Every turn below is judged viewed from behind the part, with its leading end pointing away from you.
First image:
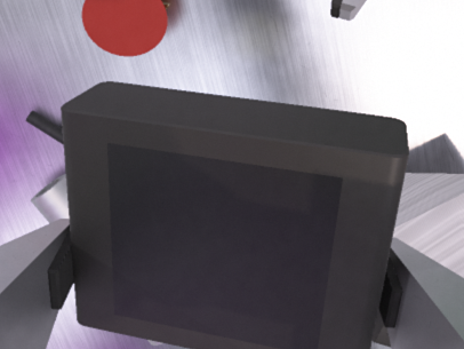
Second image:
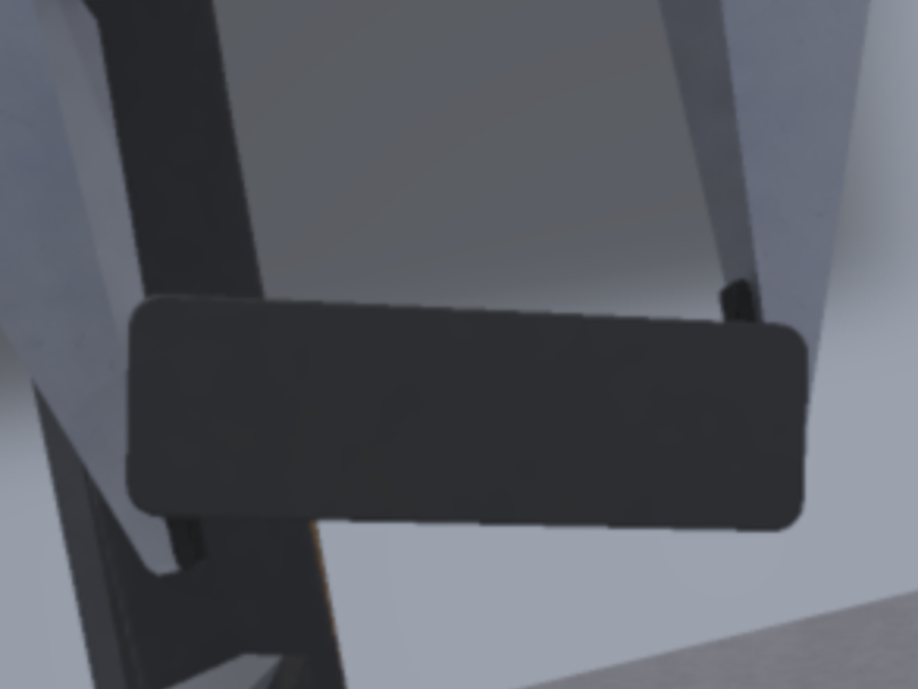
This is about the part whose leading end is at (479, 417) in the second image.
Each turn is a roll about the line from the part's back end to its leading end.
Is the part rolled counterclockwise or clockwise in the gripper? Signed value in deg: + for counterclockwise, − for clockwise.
12
